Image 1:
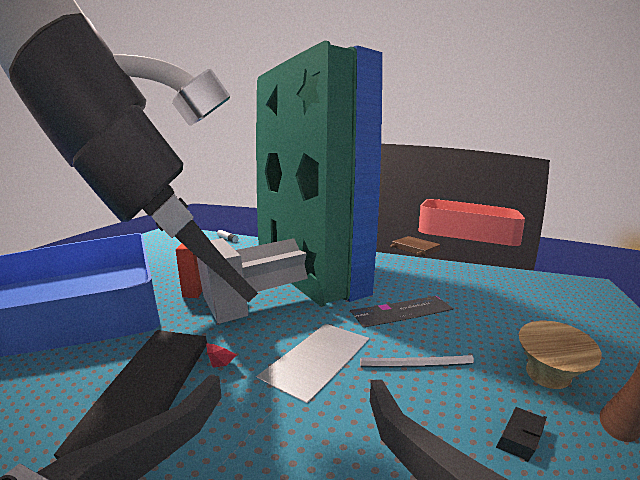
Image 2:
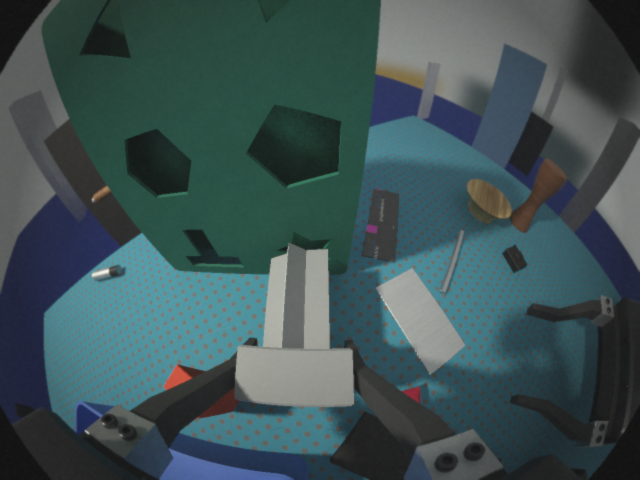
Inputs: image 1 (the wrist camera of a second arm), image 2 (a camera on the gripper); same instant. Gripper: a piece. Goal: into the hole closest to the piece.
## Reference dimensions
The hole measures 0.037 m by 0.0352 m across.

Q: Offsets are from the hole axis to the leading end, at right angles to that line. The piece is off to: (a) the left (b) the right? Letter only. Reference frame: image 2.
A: a
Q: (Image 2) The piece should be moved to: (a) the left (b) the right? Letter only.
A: b
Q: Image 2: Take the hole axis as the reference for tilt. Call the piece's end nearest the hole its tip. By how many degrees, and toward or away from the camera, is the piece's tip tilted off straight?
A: 2.8 degrees, toward the camera.
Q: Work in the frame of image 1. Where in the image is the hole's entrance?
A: (307, 261)
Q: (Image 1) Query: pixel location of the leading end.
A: (298, 260)
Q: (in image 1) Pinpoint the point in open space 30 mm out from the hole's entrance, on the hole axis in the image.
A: (274, 267)
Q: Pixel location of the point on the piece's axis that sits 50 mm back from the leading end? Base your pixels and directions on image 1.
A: (241, 273)
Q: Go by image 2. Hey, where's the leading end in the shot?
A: (301, 258)
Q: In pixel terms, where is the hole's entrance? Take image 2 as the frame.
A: (306, 250)
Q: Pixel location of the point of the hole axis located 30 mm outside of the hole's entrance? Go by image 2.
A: (304, 295)
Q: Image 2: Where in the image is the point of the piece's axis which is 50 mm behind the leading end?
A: (298, 343)
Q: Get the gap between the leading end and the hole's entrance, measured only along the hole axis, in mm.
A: 7 mm
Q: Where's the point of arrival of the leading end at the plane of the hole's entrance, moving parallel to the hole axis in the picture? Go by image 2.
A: (302, 249)
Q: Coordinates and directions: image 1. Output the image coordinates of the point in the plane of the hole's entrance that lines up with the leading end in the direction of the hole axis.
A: (305, 258)
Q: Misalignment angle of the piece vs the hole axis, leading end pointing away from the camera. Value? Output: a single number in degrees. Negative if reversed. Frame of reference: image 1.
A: -1.0
